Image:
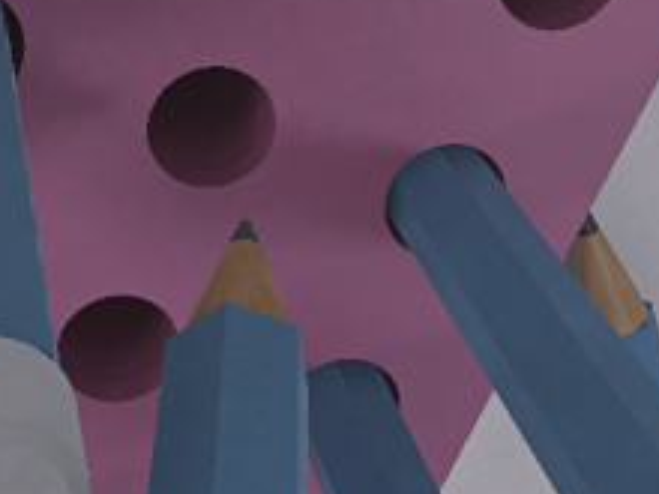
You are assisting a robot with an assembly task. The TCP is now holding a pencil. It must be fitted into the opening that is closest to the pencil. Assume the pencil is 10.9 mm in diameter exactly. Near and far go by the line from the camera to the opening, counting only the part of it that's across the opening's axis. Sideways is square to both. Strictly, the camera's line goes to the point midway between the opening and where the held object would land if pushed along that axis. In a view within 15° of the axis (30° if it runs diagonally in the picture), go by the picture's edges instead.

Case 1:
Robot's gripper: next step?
Tilt the pencil's back end 13 degrees right, pivoting on its leading end. Shift the pencil 1.1 mm away from the camera. Then push it straight in.
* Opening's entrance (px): (211, 128)
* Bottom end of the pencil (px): (245, 225)
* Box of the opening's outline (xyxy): [146, 66, 276, 187]
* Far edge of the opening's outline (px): (234, 182)
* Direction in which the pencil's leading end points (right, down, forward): [0.07, -0.51, 0.86]
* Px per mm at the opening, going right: 10.5
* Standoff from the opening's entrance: 22.8 mm
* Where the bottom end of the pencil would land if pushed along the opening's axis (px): (202, 120)
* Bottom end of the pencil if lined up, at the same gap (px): (256, 233)
